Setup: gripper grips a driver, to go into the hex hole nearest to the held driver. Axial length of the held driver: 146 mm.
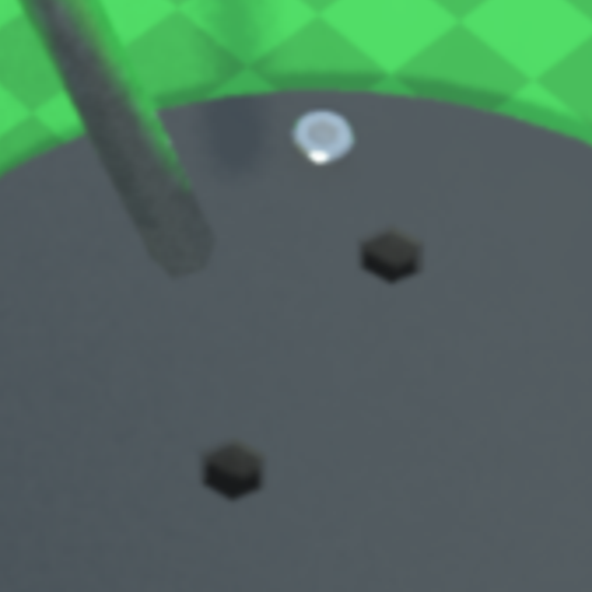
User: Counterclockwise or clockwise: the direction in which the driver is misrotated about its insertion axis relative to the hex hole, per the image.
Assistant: clockwise

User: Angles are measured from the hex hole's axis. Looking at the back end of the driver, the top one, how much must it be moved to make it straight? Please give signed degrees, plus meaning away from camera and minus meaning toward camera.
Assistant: +10°

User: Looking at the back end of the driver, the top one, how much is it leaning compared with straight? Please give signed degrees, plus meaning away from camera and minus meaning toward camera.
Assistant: -10°

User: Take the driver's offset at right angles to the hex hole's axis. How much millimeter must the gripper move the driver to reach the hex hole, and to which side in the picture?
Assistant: 7.3 mm to the right

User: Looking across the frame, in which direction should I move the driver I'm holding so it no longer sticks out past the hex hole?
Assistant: To the right.

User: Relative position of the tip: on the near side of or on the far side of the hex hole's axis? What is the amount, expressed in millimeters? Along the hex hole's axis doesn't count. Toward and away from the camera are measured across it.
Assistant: 1.8 mm to the near side

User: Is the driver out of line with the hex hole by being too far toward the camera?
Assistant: Yes

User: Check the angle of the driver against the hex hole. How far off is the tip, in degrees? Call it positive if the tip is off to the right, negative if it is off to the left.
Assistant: +16°

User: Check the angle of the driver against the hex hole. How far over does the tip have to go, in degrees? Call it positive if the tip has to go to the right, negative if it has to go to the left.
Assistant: -16°
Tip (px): x=184, y=250
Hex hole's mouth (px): x=233, y=469
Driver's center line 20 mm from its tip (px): x=131, y=144
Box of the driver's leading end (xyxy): [153, 222, 215, 279]
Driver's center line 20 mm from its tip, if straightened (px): x=201, y=116
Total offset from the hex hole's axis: 7.5 mm
